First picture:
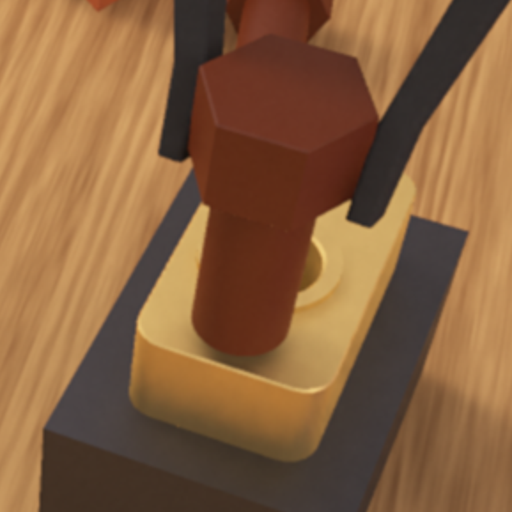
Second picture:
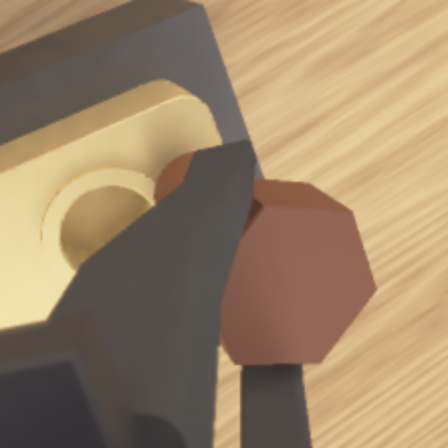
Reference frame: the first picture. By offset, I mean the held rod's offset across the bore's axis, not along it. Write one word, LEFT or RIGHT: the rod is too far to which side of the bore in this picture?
LEFT
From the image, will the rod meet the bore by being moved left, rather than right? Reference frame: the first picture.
No
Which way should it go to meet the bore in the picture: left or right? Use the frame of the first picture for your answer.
Right
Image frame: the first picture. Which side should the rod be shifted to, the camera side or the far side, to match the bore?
The far side, 26.9 mm.
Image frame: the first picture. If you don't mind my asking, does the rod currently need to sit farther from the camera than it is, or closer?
farther
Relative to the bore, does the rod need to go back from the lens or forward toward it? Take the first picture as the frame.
Back from the lens, 26.9 mm.
